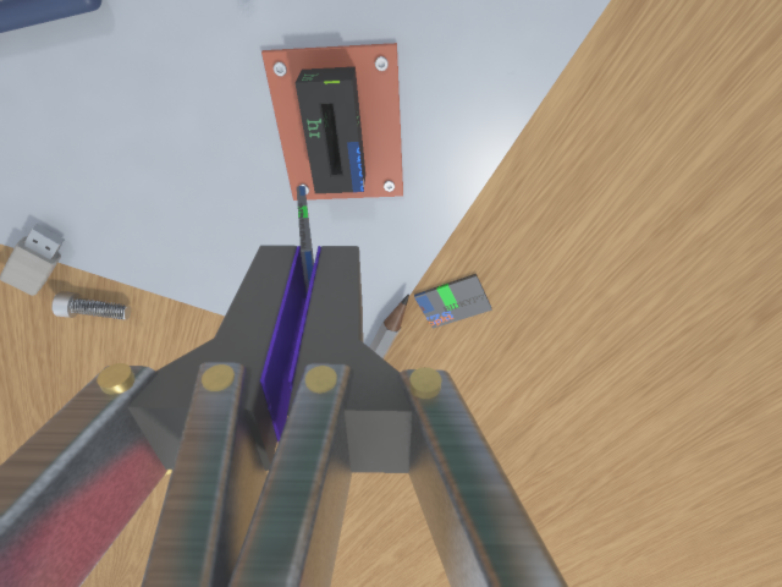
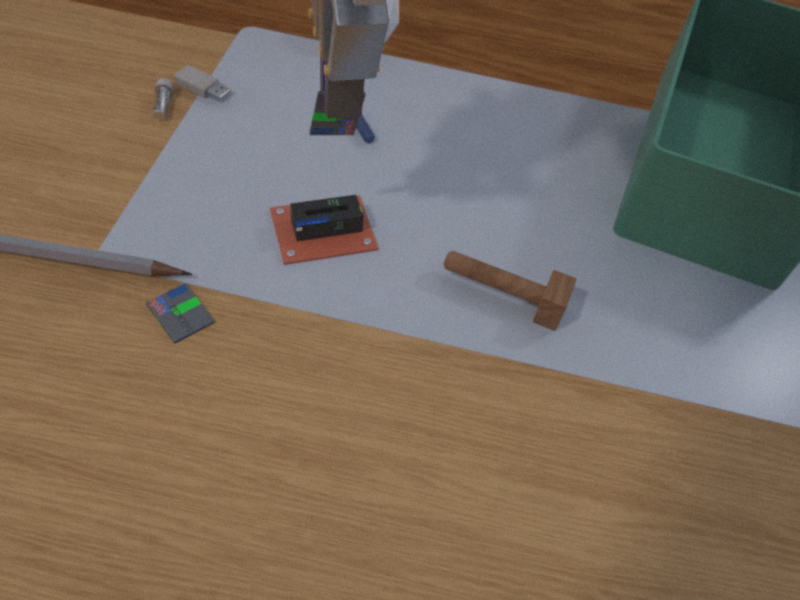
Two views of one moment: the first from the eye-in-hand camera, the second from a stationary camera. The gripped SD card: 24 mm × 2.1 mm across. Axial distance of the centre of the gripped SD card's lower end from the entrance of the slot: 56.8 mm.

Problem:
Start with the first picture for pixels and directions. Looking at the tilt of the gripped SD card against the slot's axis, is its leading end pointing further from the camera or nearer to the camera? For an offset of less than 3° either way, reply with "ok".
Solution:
Further
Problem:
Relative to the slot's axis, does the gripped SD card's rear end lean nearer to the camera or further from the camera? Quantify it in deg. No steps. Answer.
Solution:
10° nearer
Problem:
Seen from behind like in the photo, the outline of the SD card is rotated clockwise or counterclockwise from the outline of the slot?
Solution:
clockwise
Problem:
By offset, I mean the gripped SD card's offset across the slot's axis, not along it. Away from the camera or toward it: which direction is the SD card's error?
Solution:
Toward the camera.
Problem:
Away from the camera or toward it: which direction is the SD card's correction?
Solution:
Away from the camera.
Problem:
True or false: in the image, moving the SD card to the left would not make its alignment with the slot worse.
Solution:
False
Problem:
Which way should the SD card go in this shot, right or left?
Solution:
It should go right.
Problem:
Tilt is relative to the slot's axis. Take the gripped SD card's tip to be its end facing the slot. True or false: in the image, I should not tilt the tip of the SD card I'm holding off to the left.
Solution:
True
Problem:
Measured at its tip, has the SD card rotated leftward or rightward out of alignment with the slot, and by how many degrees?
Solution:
Leftward, 9°
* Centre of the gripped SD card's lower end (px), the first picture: (306, 229)
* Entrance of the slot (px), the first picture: (332, 141)
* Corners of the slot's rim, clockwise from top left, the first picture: (320, 104), (332, 104), (342, 175), (331, 175)
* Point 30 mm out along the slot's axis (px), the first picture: (321, 184)
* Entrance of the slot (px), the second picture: (327, 209)
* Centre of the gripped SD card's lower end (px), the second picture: (331, 133)
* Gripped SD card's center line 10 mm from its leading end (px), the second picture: (334, 121)
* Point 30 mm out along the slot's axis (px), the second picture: (327, 172)
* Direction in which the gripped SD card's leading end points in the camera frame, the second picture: [-0.24, 0.45, 0.86]
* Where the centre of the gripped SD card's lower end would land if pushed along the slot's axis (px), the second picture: (329, 209)
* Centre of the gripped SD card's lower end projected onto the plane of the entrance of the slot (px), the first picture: (330, 136)
